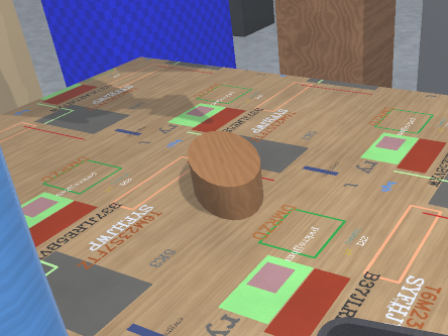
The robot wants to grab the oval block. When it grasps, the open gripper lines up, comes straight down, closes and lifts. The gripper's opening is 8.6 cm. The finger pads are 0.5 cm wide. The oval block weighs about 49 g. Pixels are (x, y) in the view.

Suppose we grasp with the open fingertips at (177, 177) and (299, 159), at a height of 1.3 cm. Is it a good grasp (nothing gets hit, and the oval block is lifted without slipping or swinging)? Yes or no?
Yes
